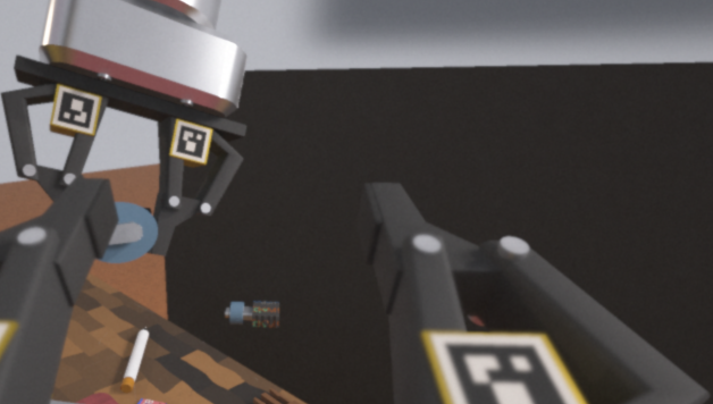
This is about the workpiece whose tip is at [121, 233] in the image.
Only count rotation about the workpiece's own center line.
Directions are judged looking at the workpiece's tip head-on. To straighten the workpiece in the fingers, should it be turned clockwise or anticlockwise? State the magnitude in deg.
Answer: clockwise, 17 degrees

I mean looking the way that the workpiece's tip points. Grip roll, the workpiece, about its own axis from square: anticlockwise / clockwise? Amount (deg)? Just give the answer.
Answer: clockwise, 17 degrees
